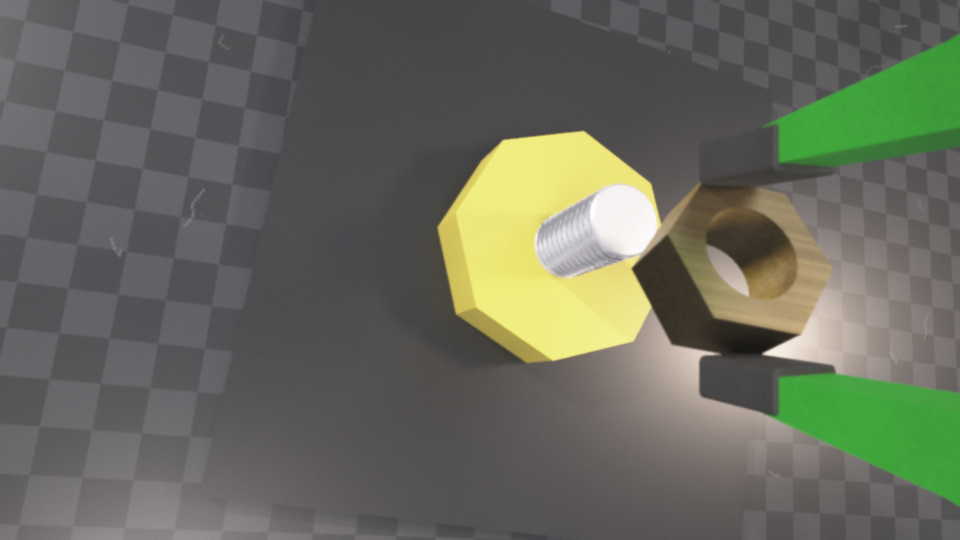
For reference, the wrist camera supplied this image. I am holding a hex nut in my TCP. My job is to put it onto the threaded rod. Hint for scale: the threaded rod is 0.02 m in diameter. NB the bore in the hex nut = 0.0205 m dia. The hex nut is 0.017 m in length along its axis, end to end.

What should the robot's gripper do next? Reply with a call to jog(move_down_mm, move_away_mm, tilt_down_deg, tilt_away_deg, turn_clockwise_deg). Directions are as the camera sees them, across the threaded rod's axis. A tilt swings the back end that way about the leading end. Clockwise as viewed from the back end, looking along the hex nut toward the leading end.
jog(-20.6, -0.5, 15, 0, 0)
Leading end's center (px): (707, 284)
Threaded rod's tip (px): (625, 219)
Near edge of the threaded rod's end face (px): (595, 228)
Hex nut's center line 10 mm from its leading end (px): (732, 266)
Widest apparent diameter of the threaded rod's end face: 71 px
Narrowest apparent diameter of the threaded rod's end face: 60 px
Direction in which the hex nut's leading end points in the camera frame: [-0.24, 0.41, 0.88]
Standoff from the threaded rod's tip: 21.5 mm
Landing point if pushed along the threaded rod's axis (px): (653, 296)
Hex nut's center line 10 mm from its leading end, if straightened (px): (737, 278)
